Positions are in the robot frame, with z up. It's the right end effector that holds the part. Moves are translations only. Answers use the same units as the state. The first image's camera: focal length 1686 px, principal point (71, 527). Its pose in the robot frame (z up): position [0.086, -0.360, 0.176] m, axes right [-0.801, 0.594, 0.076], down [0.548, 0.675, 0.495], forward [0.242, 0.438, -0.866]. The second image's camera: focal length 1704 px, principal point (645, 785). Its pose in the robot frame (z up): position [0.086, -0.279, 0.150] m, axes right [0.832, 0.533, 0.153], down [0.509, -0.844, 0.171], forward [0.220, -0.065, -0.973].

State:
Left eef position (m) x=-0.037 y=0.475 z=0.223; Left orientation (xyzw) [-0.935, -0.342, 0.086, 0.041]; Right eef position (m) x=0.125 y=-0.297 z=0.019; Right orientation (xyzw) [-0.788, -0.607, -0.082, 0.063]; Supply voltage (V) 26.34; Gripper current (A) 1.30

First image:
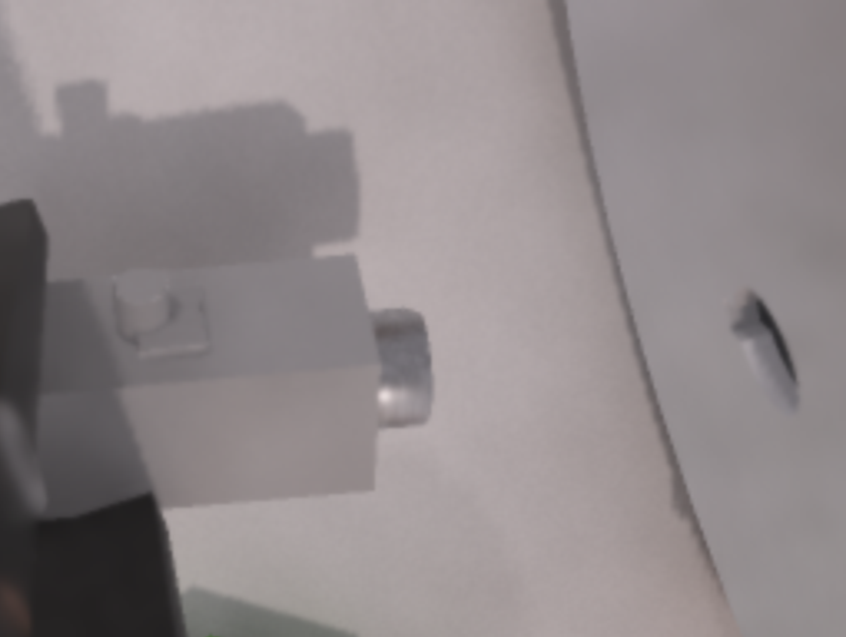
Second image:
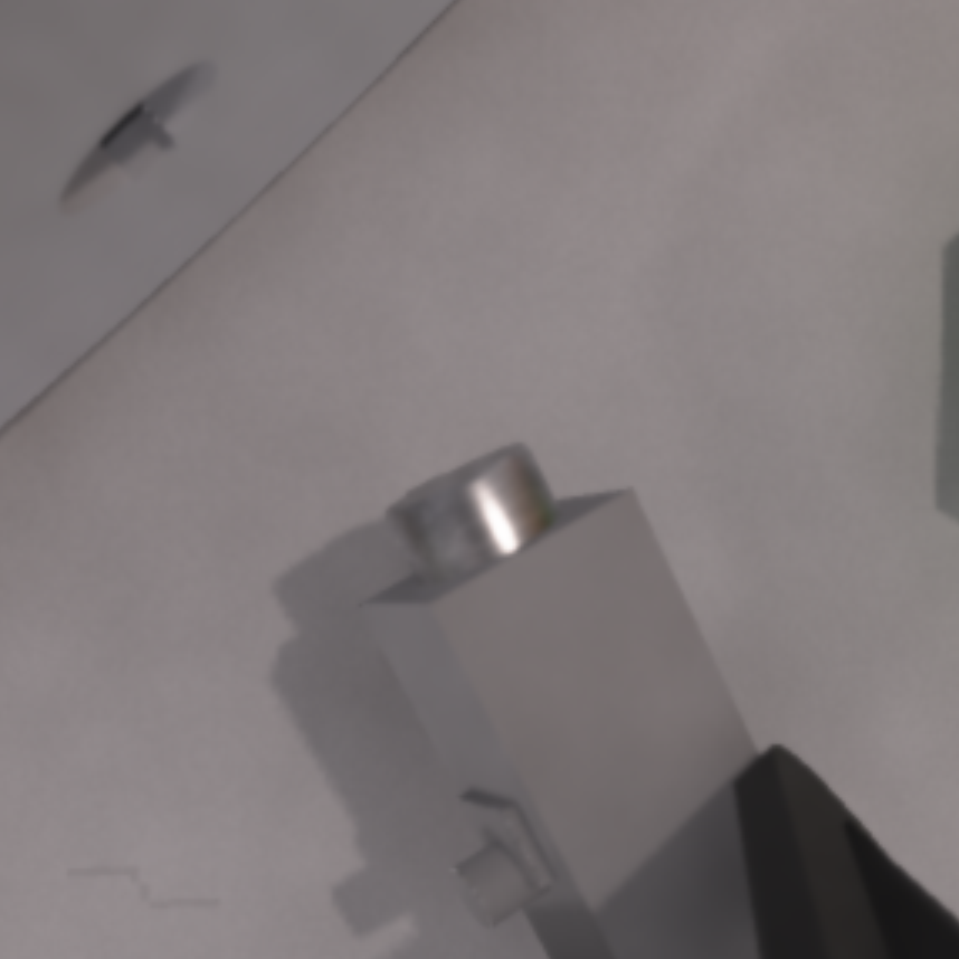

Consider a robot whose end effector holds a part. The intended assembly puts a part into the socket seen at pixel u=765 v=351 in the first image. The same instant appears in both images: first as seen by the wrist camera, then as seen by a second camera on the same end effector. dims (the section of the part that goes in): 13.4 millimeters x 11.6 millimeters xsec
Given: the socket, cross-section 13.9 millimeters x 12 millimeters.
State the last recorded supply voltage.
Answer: 26.34 V

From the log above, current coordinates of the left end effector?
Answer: x=-0.037 y=0.475 z=0.223

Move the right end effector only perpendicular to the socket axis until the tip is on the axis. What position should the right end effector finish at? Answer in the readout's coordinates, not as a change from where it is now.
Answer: x=0.125 y=-0.298 z=0.040
